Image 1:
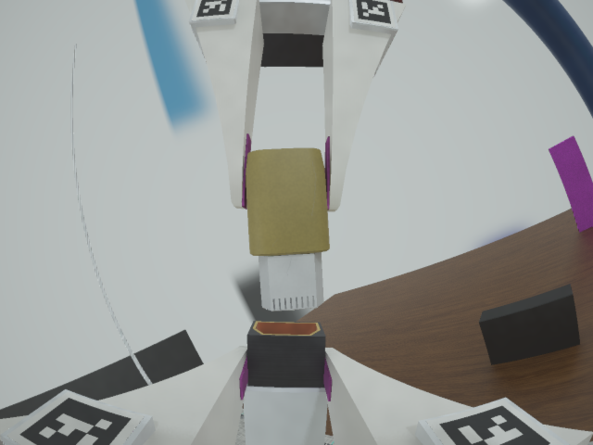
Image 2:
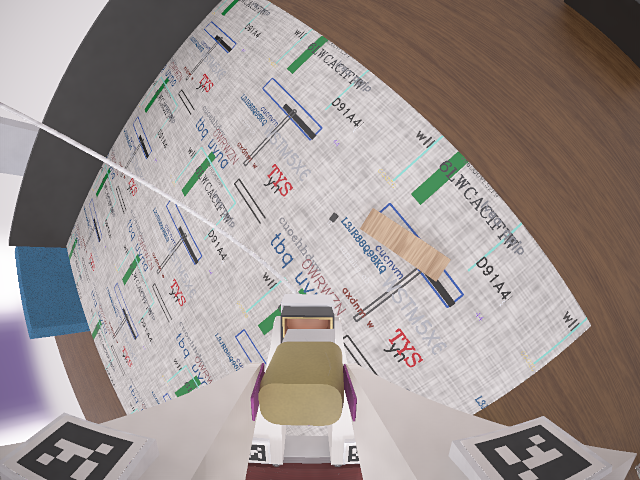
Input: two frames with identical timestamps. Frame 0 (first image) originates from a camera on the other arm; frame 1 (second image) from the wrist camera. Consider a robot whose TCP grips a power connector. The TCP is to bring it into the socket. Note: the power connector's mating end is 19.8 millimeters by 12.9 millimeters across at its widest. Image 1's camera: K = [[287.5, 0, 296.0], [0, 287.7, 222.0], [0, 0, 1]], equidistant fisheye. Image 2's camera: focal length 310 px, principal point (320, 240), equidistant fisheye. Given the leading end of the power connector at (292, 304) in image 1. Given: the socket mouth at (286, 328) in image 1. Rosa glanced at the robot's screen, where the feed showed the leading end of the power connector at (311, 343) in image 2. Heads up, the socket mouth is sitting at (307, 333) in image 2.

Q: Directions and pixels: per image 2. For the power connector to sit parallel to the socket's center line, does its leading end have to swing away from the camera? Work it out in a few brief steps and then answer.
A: If it were straight, the power connector would be seen about 19° from end-on
It's seen about 22° from end-on
Its back end leans 22 - 19 = 3° away from the camera, so its leading end points toward the camera
Answer: Yes

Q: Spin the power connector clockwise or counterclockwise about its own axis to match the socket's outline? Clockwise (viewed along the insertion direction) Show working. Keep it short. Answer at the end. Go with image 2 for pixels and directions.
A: Across its leading end, its midline runs from (288, 343) to (335, 342)
Matched to the socket, that would run from (288, 341) to (335, 343)
So it's rolled about 3° counterclockwise
Answer: Clockwise

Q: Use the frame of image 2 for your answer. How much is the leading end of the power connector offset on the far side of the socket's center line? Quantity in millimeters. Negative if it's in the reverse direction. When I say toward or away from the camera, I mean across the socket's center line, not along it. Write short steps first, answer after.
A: Image 2: leading end at (311, 343), socket at (307, 333)
Image 1: leading end at (292, 304), socket at (286, 328)
Let g be the gap along the axis, d the offset away from image 2's camera, and s the offset to the right in image 2
s ≈ 1.9 mm
In image 2 it looks 4.1 mm out along the axis: 0.3 g + 0.95 d - 0.02 s = 4.1
In image 1 it looks 7.8 mm out along the axis: 0.96 g - 0.29 d + 0.01 s = 7.8
Solving: g = 8.6 mm, d = 1.6 mm
Answer: 1.6

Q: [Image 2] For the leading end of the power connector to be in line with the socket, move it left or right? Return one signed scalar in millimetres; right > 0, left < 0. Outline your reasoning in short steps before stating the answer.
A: Leading end at (311, 343), socket at (307, 333)
Gap along the axis ≈ 8.6 mm
Pushed straight in, it lands at (311, 336)
Its miss has a component of 4.1 px right
Scale that way ≈ 2.22 px/mm
Offset = 4.1 / 2.22 = 1.8 mm
Answer: -1.8
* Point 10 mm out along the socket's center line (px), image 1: (287, 299)
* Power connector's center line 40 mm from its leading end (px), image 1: (285, 180)
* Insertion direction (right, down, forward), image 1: [-0.02, 1.00, -0.08]
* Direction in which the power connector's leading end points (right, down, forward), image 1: [0.06, 1.00, -0.03]
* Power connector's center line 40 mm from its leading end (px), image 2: (302, 390)
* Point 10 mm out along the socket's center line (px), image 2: (307, 340)
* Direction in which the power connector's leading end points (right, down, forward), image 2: [0.05, -0.05, 1.00]
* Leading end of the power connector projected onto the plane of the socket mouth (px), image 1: (292, 329)
